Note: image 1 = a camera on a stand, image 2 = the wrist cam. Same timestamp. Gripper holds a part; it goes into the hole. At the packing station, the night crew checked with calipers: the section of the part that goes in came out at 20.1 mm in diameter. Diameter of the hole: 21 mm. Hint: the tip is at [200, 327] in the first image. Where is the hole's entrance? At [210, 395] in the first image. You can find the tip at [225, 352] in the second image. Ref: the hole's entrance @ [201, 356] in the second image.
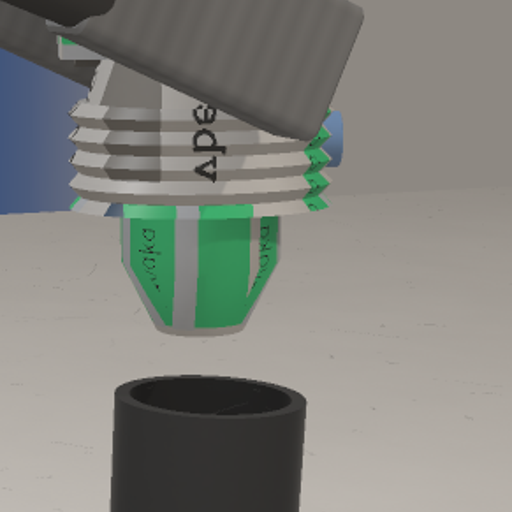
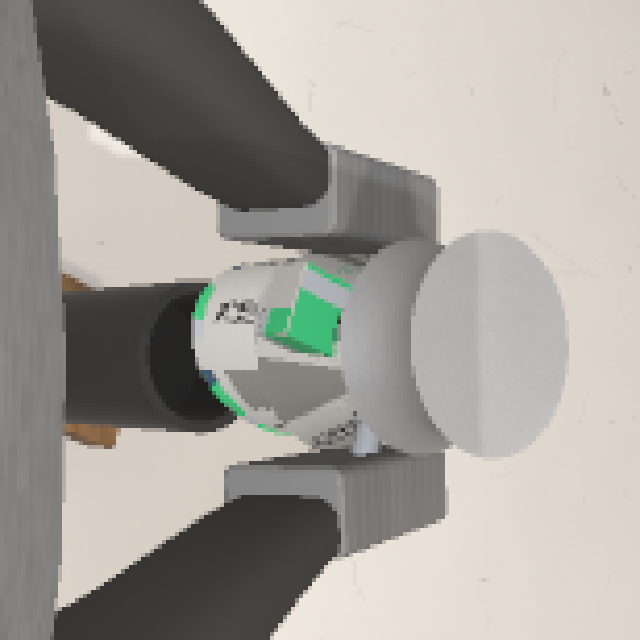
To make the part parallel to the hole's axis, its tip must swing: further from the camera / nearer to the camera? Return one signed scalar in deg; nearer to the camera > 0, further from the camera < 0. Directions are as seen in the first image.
1

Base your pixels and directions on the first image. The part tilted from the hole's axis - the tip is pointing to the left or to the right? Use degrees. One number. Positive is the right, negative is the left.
3

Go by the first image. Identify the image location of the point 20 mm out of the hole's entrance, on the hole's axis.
[218, 240]

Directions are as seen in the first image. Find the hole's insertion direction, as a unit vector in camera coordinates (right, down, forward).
[-0.04, 0.96, 0.28]

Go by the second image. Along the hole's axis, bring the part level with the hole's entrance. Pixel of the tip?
[193, 352]

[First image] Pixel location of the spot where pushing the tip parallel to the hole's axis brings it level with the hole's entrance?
[196, 395]
